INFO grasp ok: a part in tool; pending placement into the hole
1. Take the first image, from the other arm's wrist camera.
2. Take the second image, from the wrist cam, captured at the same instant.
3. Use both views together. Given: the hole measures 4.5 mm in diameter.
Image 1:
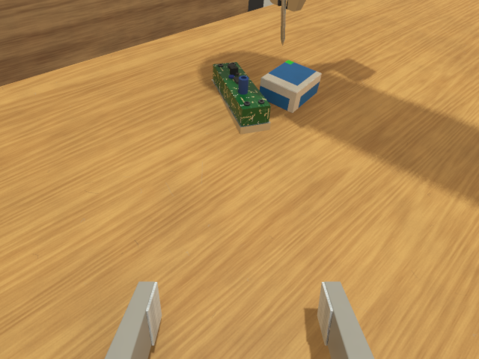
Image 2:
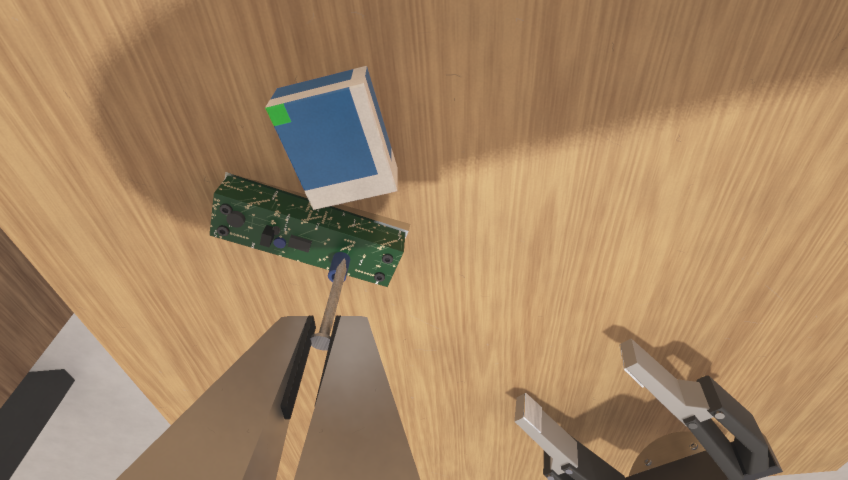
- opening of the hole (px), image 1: (243, 77)
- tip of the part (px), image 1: (282, 45)
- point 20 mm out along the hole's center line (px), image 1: (245, 51)
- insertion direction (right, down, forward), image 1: [-0.05, 0.74, 0.67]
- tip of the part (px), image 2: (344, 258)
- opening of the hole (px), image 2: (336, 277)
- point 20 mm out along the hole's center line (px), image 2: (327, 313)
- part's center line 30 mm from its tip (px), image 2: (323, 334)
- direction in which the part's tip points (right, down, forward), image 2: [0.06, -0.68, 0.73]
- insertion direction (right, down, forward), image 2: [0.02, -0.60, 0.80]
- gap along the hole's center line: 21.5 mm
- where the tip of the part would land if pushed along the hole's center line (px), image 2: (353, 222)
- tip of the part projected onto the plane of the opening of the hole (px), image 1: (279, 73)
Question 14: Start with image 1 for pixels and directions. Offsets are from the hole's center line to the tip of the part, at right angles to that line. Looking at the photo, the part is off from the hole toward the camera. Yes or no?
No
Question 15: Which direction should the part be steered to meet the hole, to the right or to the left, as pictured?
It should be steered to the left.
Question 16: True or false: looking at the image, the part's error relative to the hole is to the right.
True
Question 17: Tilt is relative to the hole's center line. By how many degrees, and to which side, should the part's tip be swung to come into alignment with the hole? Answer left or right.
6 degrees, left
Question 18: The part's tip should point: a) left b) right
a
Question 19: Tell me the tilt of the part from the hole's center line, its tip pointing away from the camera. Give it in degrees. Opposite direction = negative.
3
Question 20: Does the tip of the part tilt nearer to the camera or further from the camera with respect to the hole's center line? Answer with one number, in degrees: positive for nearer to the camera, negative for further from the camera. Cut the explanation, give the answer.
-3
